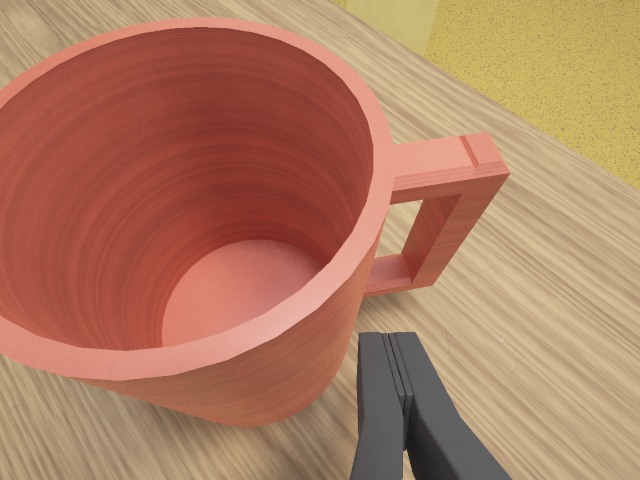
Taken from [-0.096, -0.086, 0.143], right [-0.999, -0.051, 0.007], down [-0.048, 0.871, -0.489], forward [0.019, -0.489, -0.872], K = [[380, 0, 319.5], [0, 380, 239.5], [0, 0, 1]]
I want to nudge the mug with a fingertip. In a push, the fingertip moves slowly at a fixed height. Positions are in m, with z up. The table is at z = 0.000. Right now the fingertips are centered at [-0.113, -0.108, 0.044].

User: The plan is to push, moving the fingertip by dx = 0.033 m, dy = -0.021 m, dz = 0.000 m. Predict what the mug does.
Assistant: It slides along with almost no turn.

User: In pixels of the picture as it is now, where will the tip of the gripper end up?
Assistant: [266, 275]

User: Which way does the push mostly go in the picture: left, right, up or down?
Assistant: left

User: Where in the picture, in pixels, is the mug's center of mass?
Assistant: [255, 273]

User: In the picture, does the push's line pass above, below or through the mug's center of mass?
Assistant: Through it
